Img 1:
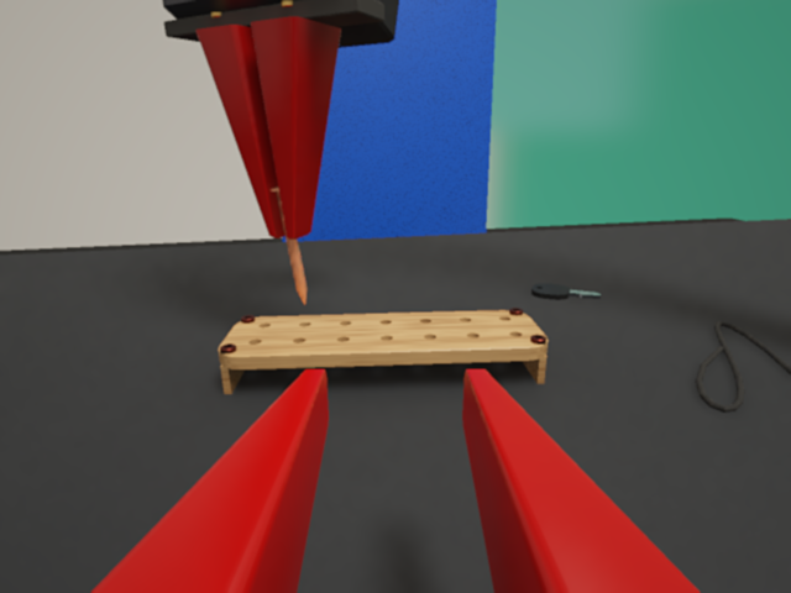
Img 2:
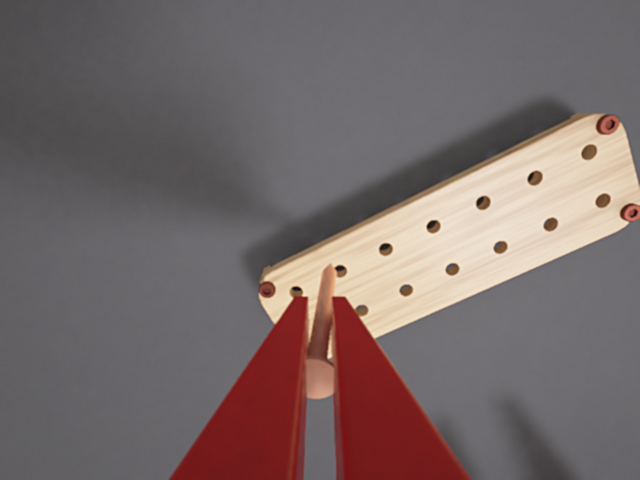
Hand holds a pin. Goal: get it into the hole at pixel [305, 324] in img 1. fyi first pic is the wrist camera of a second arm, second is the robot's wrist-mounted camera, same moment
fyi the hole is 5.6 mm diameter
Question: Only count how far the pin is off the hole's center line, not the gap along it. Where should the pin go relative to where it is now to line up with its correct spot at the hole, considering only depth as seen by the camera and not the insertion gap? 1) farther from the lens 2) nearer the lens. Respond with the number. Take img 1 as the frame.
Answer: 2

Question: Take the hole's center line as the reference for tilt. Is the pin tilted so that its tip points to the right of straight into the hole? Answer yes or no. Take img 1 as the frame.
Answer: yes
